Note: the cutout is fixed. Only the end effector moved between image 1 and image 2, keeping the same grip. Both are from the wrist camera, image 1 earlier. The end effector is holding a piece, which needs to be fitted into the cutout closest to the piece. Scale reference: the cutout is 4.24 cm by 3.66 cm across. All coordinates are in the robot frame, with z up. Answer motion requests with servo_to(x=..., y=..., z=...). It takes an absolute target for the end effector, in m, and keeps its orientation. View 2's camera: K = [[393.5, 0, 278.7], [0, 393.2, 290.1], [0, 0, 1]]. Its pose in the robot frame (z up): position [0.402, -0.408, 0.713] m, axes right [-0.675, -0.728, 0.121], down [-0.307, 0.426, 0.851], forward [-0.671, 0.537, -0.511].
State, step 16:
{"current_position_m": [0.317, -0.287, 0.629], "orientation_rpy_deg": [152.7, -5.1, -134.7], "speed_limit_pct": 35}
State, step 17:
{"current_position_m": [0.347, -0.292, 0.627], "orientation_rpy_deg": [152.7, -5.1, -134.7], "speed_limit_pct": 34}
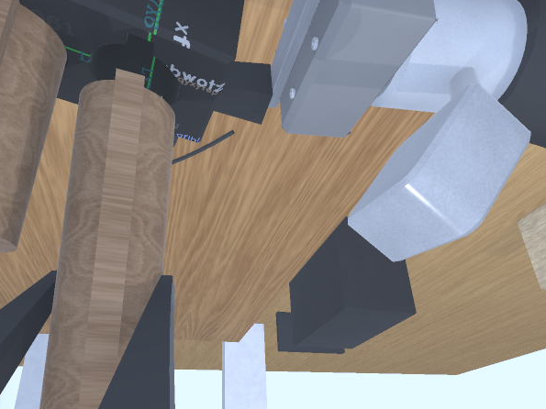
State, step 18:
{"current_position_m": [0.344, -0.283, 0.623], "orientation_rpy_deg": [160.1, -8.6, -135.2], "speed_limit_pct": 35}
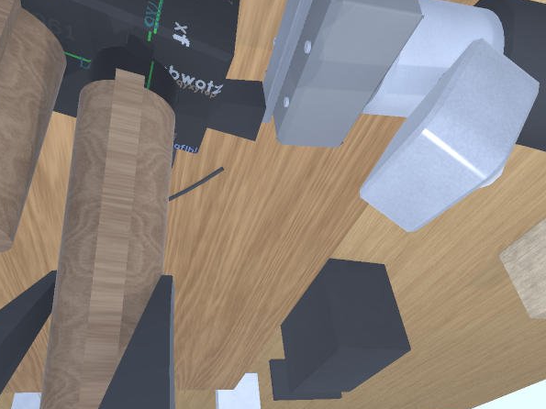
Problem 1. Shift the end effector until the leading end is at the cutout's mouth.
servo_to(x=0.343, y=-0.282, z=0.603)

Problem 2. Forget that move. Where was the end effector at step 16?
[0.317, -0.287, 0.629]

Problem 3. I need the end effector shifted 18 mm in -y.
servo_to(x=0.344, y=-0.301, z=0.623)
